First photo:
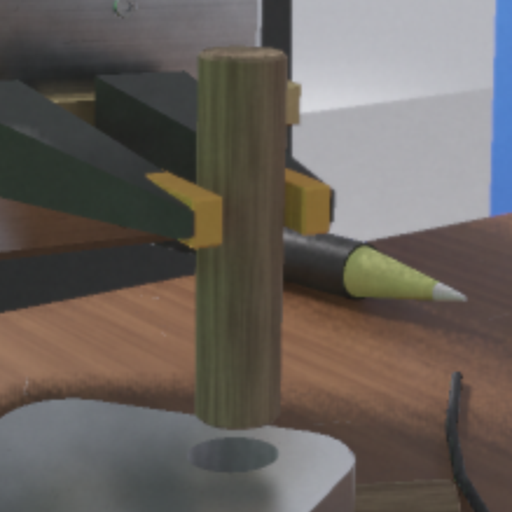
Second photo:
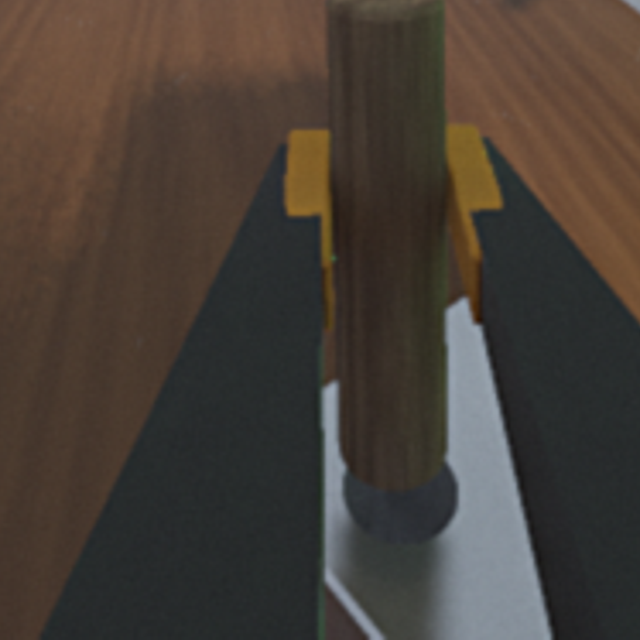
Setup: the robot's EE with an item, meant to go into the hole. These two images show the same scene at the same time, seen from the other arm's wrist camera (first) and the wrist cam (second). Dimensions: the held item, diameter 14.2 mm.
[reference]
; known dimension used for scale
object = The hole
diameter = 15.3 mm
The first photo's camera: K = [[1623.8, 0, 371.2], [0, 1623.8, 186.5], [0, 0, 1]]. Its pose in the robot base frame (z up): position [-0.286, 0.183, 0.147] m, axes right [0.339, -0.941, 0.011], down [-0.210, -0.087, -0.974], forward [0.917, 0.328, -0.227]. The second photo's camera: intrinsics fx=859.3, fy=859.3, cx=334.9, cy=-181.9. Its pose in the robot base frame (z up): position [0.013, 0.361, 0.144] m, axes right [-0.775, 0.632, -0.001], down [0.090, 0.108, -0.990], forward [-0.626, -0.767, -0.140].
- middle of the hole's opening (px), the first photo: (233, 454)
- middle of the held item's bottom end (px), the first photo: (237, 416)
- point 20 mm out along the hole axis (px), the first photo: (232, 339)
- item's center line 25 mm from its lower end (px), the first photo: (239, 270)
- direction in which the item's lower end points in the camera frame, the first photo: [-0.03, 0.98, 0.22]
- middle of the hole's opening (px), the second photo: (400, 487)
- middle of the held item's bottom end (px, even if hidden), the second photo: (392, 446)
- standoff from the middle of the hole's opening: 6.4 mm
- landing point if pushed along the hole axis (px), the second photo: (392, 490)
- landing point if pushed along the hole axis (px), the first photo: (237, 452)
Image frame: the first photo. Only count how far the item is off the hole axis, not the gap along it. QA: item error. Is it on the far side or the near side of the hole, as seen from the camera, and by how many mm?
Far side, 0.8 mm
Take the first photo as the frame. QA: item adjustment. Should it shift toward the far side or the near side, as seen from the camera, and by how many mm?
Near side, 0.8 mm
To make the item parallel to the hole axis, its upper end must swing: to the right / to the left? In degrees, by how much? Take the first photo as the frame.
left, 1.2°
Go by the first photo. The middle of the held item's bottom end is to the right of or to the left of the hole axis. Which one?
right
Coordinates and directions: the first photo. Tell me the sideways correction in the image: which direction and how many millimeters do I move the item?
Left, 0.8 mm
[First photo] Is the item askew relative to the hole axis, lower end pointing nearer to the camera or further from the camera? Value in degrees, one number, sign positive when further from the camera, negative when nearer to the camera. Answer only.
-0.5
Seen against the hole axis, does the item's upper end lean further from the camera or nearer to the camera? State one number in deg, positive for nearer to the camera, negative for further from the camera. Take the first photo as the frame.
-0.5
